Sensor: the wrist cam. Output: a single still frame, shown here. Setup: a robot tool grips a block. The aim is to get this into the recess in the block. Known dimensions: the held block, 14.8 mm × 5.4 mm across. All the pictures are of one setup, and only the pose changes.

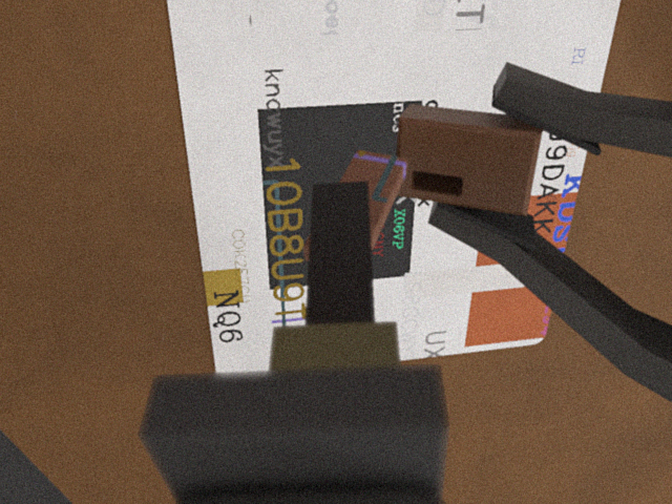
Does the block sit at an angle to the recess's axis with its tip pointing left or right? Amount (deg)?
0.2° right
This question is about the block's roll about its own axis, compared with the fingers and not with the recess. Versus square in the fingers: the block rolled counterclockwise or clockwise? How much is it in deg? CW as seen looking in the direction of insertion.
2.6° clockwise

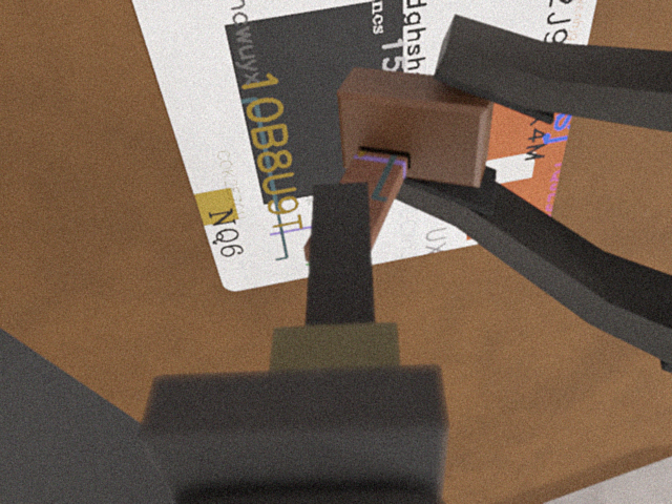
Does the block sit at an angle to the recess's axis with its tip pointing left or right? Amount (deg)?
0.0°
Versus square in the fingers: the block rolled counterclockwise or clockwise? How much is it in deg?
0.0°

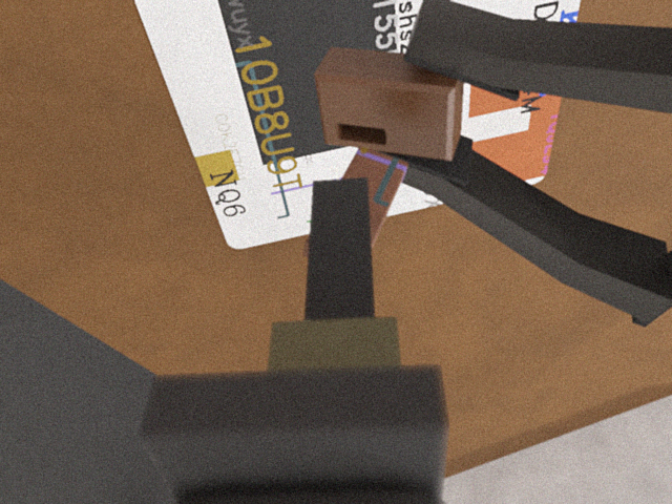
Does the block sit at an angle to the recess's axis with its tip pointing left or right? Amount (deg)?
1.9° right
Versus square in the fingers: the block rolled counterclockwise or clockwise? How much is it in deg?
14.0° clockwise

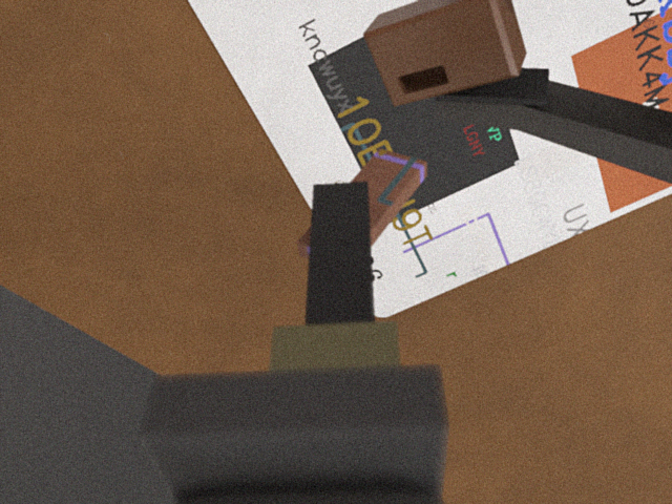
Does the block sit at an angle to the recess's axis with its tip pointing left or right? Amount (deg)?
8.2° right
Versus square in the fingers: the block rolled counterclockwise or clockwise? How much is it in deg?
0.2° clockwise

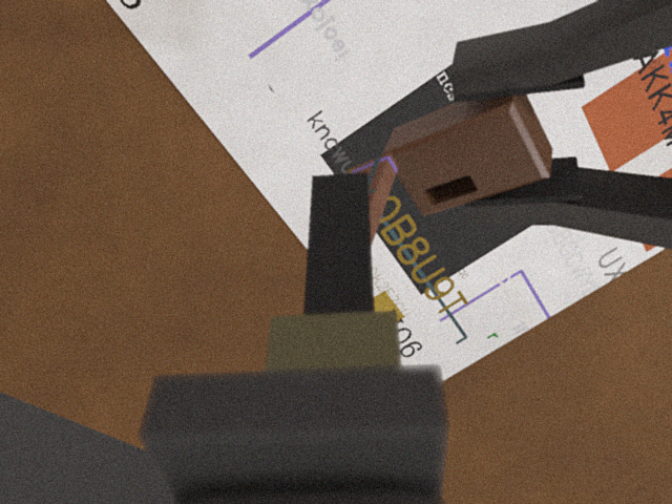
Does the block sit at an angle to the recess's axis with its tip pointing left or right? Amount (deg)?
2.6° left
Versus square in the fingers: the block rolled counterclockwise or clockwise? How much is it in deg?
29.2° counterclockwise
